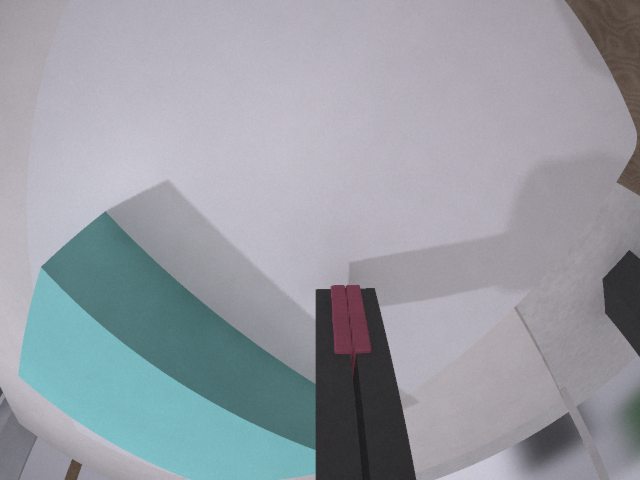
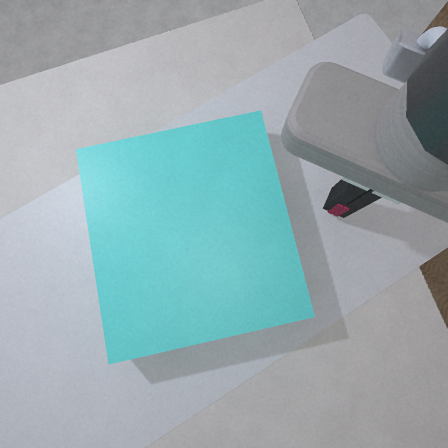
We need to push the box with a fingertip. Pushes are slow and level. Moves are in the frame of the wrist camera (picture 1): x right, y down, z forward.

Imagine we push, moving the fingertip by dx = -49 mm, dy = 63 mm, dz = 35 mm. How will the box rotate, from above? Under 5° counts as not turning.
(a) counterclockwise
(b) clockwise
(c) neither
b
